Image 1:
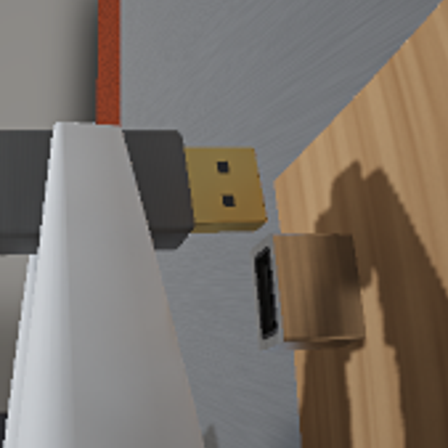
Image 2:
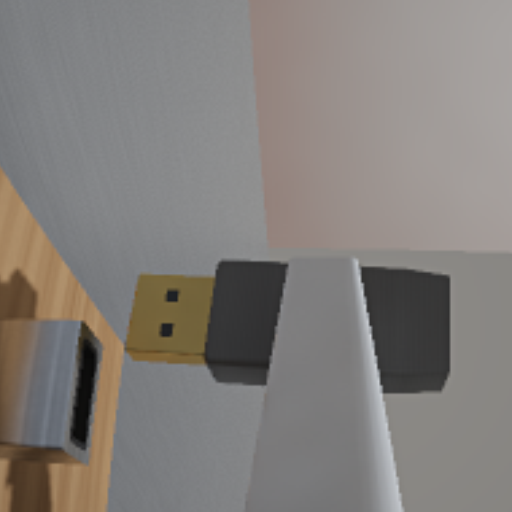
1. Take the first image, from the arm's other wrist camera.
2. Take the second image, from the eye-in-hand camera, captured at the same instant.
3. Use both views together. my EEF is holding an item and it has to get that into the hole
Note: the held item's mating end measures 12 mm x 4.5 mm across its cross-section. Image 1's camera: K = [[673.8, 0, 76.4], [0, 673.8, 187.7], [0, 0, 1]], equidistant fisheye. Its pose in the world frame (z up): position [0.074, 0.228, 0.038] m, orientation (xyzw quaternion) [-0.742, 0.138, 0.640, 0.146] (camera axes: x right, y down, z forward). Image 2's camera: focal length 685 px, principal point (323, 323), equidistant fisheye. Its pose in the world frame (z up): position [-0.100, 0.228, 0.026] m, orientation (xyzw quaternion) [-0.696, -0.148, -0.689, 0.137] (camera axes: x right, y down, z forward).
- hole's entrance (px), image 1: (265, 293)
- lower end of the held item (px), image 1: (256, 189)
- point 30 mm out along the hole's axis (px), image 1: (73, 292)
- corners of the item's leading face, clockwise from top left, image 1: (254, 146), (268, 221), (257, 231), (244, 159)
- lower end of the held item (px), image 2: (135, 316)
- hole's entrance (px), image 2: (84, 394)
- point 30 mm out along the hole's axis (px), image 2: (318, 400)
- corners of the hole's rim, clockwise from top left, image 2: (84, 342), (96, 355), (84, 445), (72, 436)
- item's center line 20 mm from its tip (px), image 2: (271, 324)
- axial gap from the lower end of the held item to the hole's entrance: 3.2 mm
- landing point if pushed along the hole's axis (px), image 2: (114, 316)
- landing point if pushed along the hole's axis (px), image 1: (275, 189)
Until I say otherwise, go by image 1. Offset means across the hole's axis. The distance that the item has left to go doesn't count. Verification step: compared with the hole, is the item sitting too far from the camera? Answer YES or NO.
NO
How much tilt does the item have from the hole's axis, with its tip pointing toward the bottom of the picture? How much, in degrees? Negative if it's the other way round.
-3
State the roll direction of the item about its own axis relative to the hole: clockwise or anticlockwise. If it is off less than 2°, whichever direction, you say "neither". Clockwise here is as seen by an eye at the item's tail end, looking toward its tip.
neither
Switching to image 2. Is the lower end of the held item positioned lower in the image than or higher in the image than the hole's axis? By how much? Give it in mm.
higher, 10.7 mm
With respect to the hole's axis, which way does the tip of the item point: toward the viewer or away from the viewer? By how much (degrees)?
away, 2°
